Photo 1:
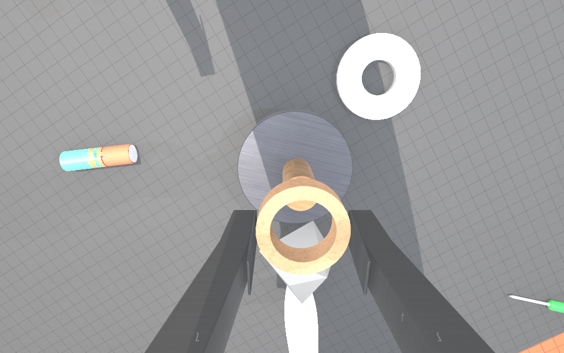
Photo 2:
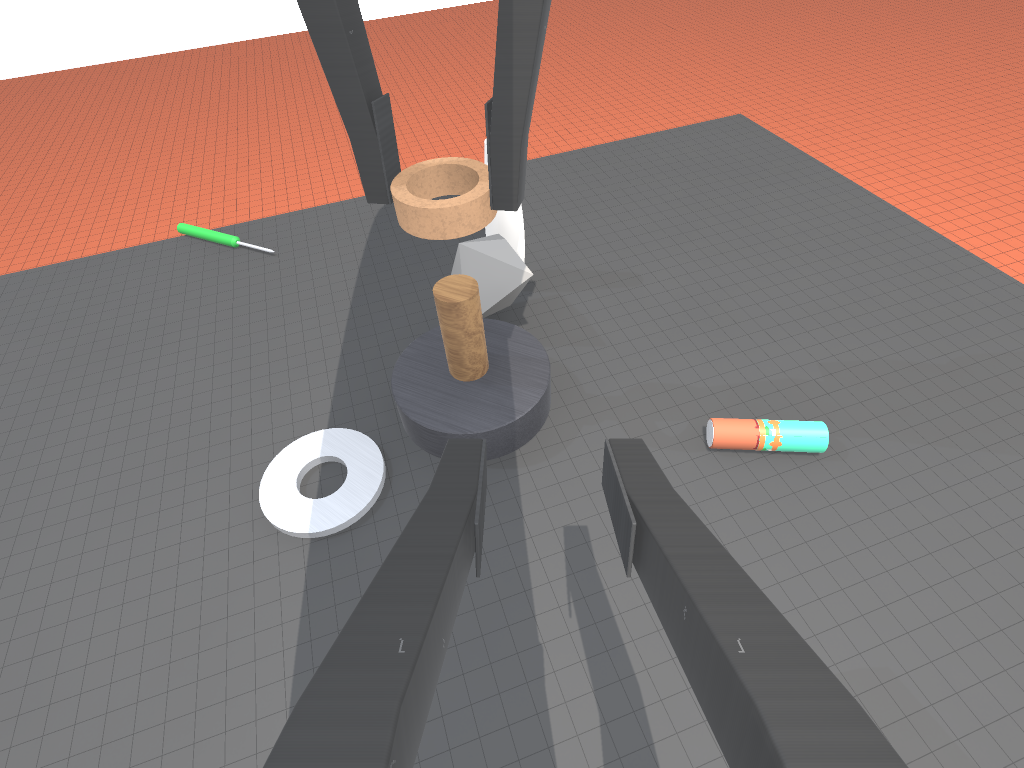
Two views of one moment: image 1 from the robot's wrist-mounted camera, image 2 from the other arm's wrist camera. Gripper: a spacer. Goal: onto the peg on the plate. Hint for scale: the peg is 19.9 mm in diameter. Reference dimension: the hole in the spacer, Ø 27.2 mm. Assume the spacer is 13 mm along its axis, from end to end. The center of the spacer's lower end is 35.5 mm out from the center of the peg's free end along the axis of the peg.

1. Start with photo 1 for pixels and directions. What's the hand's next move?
It's lined up and straight, so guide it straight on.

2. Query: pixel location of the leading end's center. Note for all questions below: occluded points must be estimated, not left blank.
(301,220)

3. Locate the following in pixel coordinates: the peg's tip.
(300,193)

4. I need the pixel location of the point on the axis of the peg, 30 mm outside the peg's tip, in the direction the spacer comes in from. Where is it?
(304,213)

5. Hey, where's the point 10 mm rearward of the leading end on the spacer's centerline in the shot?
(302,229)

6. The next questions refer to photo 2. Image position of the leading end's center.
(447,212)

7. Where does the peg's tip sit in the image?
(455,288)

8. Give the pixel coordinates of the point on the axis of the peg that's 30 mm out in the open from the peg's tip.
(445,226)

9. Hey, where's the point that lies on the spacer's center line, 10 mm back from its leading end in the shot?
(443,188)

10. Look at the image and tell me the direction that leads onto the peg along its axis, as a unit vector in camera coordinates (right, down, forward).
[0.06, 0.68, 0.73]

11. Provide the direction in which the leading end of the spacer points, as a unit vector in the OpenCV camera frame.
[0.06, 0.68, 0.73]

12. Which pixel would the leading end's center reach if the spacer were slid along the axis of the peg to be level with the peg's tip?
(459,286)

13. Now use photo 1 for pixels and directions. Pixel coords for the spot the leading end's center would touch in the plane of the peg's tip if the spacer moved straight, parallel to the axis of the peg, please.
(297,196)
